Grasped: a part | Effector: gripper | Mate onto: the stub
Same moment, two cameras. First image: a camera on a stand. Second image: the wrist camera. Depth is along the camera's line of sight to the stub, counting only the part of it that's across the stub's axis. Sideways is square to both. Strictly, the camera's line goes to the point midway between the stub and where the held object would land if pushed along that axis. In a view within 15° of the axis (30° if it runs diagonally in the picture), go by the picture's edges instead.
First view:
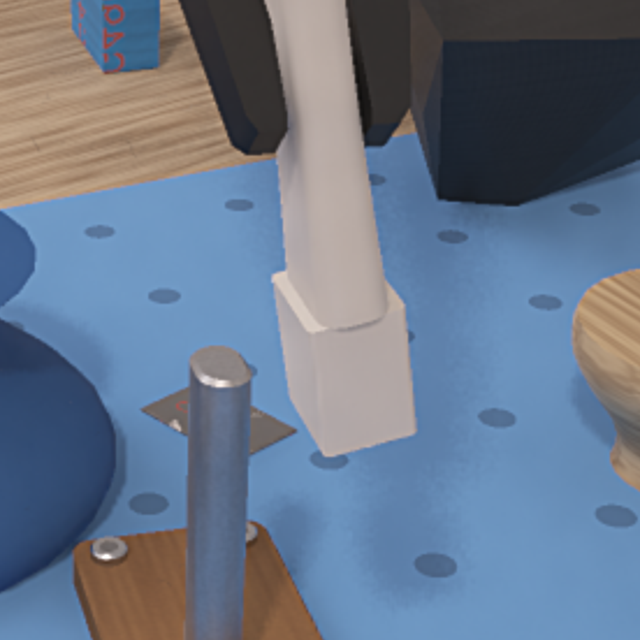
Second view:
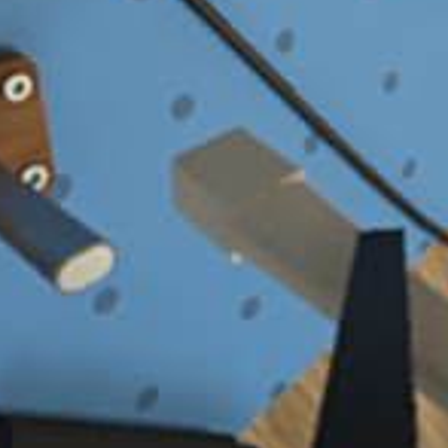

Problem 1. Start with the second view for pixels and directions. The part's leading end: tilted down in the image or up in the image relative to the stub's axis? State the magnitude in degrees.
Up, 6°
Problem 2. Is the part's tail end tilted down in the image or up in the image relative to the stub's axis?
Down
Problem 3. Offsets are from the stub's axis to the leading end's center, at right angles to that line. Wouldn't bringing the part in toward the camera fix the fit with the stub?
Yes
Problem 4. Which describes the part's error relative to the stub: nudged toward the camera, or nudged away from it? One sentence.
It's nudged away from the camera.
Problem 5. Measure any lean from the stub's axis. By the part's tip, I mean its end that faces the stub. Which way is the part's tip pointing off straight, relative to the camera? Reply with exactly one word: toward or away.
toward
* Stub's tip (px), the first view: (220, 362)
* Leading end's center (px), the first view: (351, 415)
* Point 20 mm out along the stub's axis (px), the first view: (224, 220)
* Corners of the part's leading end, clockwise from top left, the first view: (288, 396), (376, 372), (419, 435), (325, 460)
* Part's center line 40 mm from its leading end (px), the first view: (314, 104)
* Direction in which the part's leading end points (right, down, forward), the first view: [0.19, 0.81, 0.55]
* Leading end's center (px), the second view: (206, 166)
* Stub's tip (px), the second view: (86, 268)
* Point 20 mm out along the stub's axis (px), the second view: (153, 322)
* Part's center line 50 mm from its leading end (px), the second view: (419, 331)
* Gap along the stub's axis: 0.0036 m
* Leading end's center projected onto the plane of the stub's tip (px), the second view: (194, 159)
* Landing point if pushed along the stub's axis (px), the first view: (349, 441)
